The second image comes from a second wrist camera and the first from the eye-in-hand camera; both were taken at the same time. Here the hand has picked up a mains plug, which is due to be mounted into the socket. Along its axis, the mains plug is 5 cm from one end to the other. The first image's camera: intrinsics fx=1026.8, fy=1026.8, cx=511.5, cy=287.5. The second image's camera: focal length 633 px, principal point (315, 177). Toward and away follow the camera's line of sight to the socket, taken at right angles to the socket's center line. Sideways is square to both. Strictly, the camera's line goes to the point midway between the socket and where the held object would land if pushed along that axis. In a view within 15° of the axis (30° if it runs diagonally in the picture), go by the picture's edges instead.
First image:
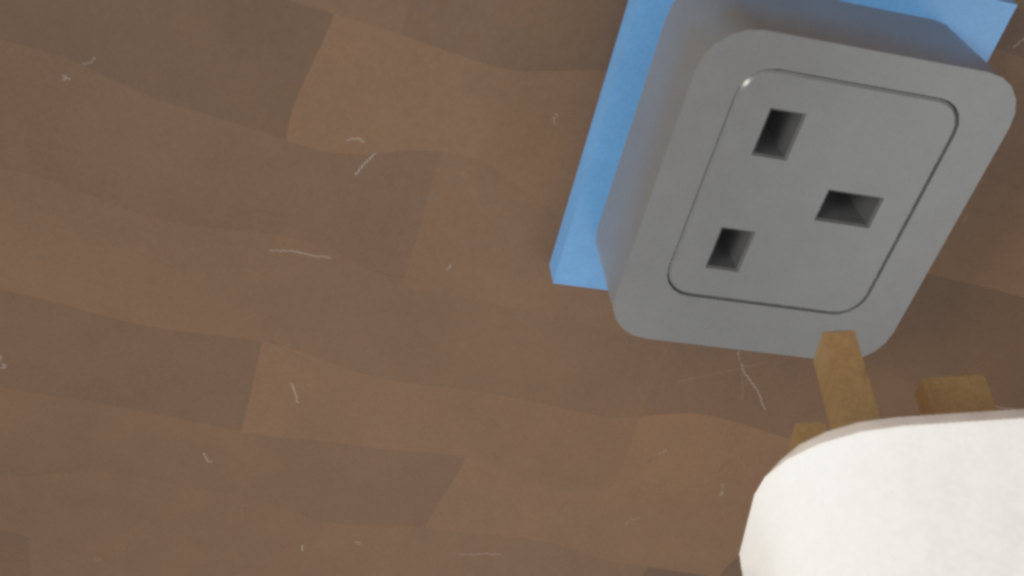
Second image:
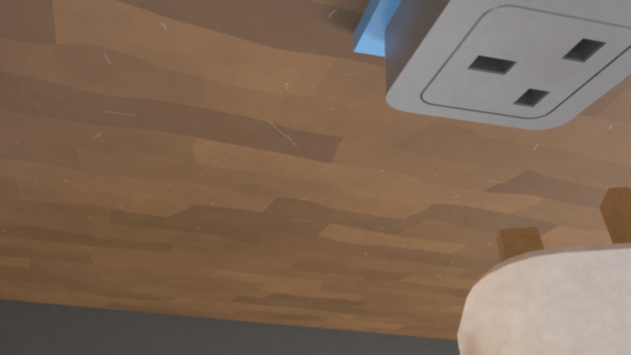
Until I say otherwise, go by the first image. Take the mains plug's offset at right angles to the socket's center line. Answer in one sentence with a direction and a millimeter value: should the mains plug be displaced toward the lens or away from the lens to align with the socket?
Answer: It should be displaced 1.2 mm toward the lens.

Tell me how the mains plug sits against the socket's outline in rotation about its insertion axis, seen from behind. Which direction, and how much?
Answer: Counterclockwise, 18 degrees

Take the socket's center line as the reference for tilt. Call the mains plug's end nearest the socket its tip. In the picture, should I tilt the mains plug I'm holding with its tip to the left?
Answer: Yes

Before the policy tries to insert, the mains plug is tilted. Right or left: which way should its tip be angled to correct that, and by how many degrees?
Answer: Left, 11 degrees

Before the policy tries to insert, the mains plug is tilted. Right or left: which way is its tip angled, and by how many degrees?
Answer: Right, 11 degrees

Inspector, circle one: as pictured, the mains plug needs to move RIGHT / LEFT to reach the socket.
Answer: Right

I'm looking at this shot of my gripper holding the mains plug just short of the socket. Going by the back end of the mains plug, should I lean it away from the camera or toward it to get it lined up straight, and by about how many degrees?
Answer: Toward the camera, 11°
